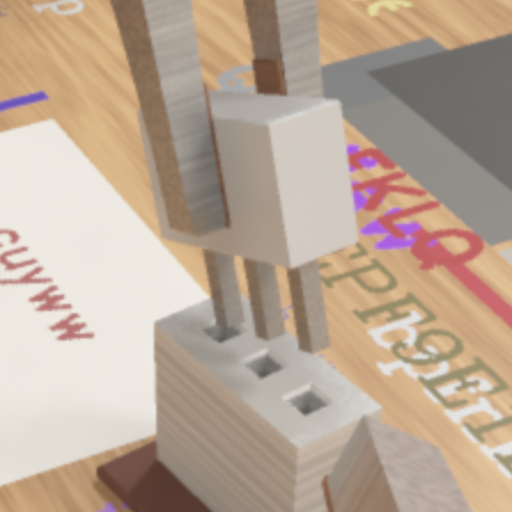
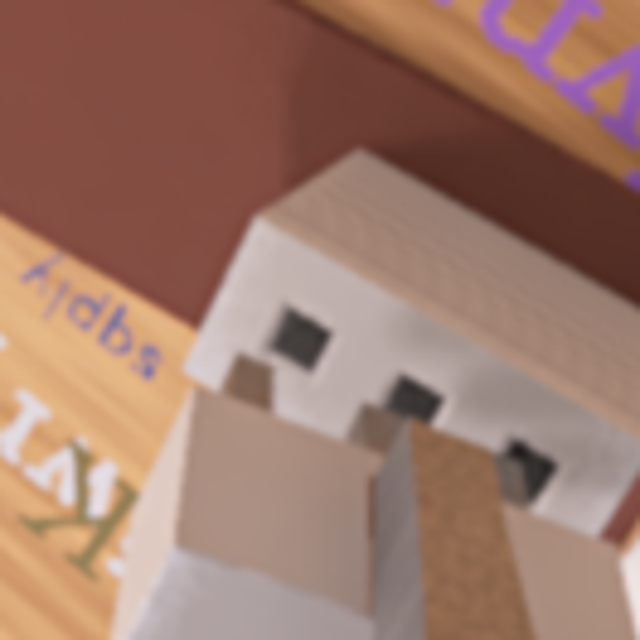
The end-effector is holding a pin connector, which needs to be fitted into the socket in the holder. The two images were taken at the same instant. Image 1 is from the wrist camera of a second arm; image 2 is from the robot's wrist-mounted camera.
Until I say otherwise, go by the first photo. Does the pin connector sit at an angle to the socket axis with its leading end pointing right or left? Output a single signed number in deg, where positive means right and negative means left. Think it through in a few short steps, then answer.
Leading end at (271, 335)
30 mm back along its center line: (241, 155)
If it were straight, that would be at (278, 174)
The difference has a component of 38.7 px left
At about 6.5 px/mm, that's 38.7 / 6.5 = 6.0 mm
Its tail end leans asin(6.0 / 30) = 12° that way, so its leading end points right
Answer: 12

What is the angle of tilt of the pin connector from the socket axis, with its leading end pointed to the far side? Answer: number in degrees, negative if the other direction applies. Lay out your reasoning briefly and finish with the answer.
If it were straight, the pin connector would be seen about 53° from end-on
It's seen about 71° from end-on
Its tail end leans 71 - 53 = 18° to the far side, so its leading end points to the near side
Answer: -18

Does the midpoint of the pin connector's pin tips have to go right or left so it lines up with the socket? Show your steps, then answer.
Leading end at (271, 335), socket at (263, 363)
Gap along the axis ≈ 6.9 mm
Pushed straight in, it lands at (269, 368)
Its miss has a component of 6.0 px right
Scale that way ≈ 5.89 px/mm
Offset = 6.0 / 5.89 = 1.0 mm
Answer: Left

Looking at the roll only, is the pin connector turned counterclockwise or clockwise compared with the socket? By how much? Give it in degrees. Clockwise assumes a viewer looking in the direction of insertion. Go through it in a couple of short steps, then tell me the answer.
Across its leading end, its midline runs from (262, 339) to (279, 331)
Matched to the socket, that would run from (262, 339) to (279, 331)
So it's rolled about 0°
Answer: 0 degrees

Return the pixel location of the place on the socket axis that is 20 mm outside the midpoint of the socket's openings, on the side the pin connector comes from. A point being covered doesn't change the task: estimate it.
(268, 263)

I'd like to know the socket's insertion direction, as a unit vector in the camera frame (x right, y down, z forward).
[0.02, 0.68, 0.74]

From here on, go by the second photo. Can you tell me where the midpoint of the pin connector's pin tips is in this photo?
(373, 423)

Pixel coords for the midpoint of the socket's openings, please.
(410, 408)

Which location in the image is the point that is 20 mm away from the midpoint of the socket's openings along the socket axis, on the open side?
(344, 489)

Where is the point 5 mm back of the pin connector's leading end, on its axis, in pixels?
(374, 454)

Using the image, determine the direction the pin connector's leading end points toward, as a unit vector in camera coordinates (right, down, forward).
[0.01, -0.49, 0.87]

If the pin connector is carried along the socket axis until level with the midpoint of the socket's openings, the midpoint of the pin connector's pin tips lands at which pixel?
(394, 398)
